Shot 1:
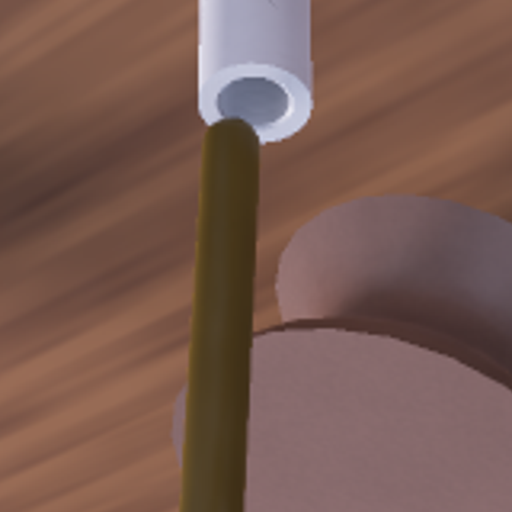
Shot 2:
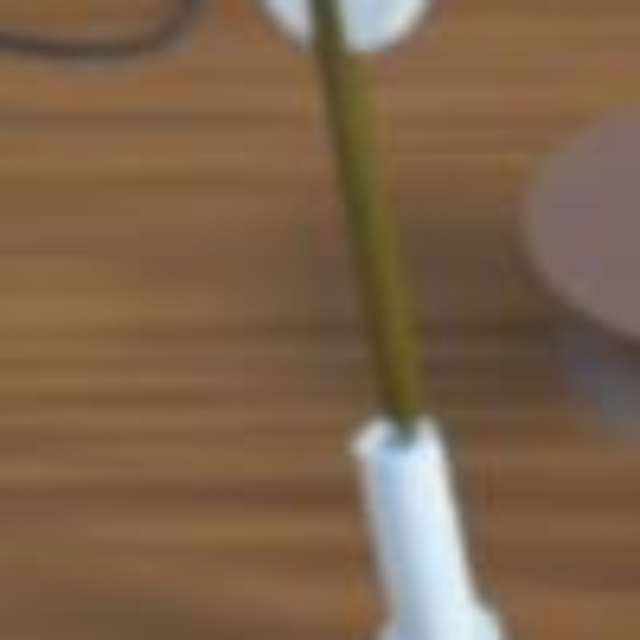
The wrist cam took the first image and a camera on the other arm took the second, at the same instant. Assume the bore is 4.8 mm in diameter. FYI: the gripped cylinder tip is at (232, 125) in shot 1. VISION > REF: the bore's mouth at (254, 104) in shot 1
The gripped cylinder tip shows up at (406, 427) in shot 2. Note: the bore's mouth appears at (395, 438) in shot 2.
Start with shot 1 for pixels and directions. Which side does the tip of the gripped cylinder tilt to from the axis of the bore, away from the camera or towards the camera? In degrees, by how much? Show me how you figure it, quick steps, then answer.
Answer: If it were straight, the gripped cylinder would be seen about 47° from end-on
It's seen about 48° from end-on
Its back end leans 48 - 47 = 1° away from the camera, so its tip points towards the camera
=> towards, 1 deg
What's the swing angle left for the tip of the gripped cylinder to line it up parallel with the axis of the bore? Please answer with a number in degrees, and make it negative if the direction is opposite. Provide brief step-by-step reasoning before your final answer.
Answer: Tip at (232, 125)
30 mm back along its center line: (212, 493)
If it were straight, that would be at (227, 490)
The difference has a component of 14.5 px left
At about 16.27 px/mm, that's 14.5 / 16.27 = 0.9 mm
Its back end leans asin(0.9 / 30) = 2° that way, so its tip points right
=> 2
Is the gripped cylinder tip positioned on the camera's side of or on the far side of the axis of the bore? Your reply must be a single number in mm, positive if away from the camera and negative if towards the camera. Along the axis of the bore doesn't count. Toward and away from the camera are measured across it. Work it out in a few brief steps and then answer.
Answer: Shot 1: tip at (232, 125), bore at (254, 104)
Shot 2: tip at (406, 427), bore at (395, 438)
Let g be the gap along the axis, d the offset away from shot 1's camera, and s the offset to the right in shot 1
s ≈ -1.5 mm
In shot 1 it looks 1.5 mm out along the axis: 0.73 g + 0.68 d = 1.5
In shot 2 it looks 1.3 mm across the axis (right is positive): 0.85 d - 0.53 s = 1.3
Solving: g = 1.5 mm, d = 0.6 mm
=> 0.6
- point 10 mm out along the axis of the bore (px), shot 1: (254, 215)
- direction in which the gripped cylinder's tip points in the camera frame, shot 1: [-0.03, -0.86, 0.51]
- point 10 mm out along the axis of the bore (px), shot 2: (375, 349)
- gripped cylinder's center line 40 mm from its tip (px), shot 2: (337, 48)
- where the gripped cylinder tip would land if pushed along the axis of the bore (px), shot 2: (409, 440)
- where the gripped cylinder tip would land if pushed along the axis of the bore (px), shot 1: (233, 108)
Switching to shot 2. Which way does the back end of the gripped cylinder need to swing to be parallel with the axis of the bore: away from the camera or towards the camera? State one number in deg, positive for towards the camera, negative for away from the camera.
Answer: -1
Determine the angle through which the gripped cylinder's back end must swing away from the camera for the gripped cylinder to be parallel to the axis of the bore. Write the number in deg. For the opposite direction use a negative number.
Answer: 1
